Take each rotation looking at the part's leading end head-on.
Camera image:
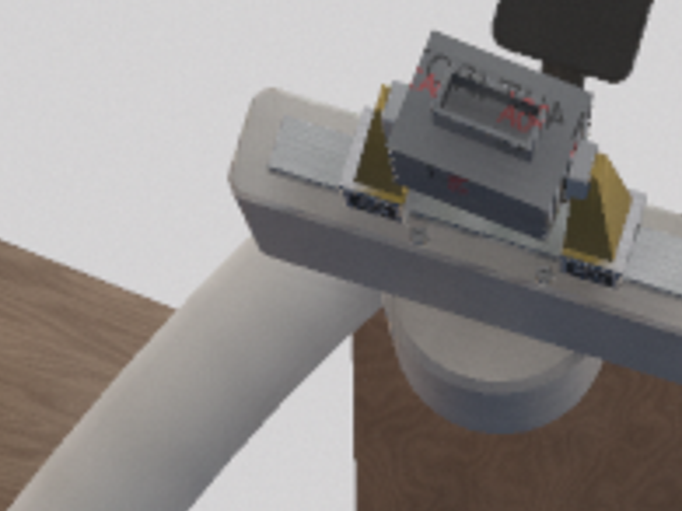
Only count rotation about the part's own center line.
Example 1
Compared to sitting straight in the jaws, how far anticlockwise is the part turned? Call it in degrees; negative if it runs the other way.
-4.2
